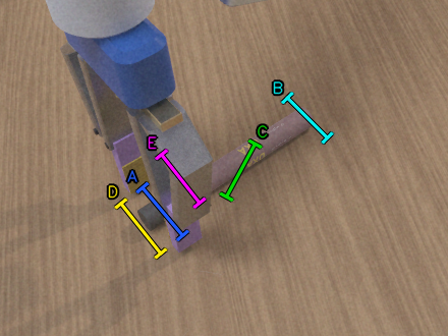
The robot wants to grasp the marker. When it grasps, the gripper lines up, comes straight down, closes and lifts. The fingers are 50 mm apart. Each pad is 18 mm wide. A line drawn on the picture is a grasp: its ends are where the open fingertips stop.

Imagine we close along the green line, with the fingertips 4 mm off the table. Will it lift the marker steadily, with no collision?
No.
